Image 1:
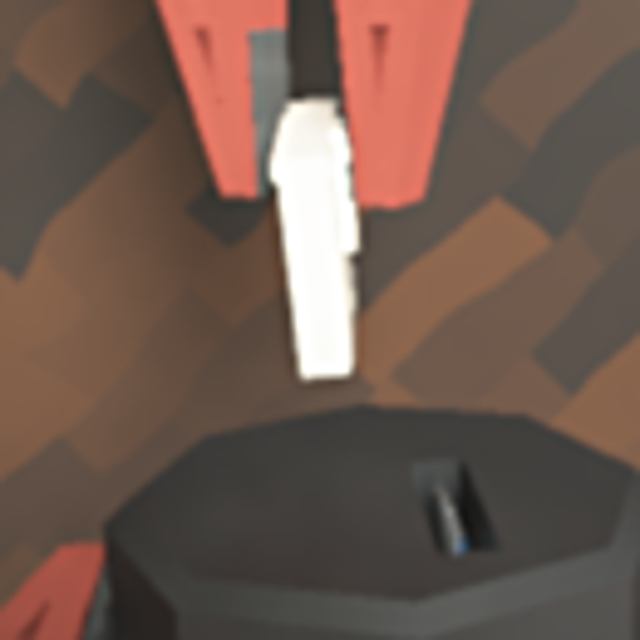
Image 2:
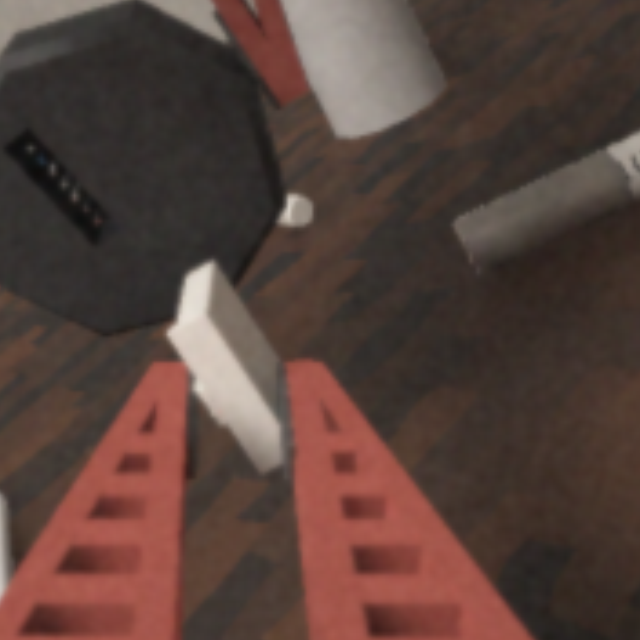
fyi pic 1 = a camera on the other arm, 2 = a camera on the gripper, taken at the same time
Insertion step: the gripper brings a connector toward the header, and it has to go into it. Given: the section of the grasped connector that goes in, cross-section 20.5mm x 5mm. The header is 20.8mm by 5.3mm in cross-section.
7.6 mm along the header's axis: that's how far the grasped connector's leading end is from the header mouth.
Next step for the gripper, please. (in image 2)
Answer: Swing the connector's rear end 3° to the right and 8° further from the camera, pivoting on its leading end. Turn it 6° anticlockwise, as seen from its rear end. Shift the connector 27.9 mm to the left and 14.6 mm nearer to the camera. Then slide it straight in.
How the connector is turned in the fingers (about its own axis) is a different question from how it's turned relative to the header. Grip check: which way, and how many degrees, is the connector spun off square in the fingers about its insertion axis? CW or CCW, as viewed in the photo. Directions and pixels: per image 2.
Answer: CCW 31°
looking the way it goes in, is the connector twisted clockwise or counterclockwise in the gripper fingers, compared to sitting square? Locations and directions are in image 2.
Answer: counterclockwise
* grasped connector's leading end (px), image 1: [329, 335]
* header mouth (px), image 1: [451, 502]
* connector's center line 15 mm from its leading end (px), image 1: [315, 205]
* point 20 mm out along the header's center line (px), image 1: [446, 283]
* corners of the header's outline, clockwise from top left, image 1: [407, 462], [462, 459], [503, 549], [439, 554]
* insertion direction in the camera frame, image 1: [0.04, 0.97, 0.24]
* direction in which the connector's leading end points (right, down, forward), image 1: [0.10, 0.92, 0.38]
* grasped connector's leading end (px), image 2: [236, 324]
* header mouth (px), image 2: [63, 189]
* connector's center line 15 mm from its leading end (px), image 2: [235, 367]
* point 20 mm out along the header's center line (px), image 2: [41, 250]
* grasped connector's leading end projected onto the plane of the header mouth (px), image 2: [235, 299]
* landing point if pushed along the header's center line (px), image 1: [332, 401]
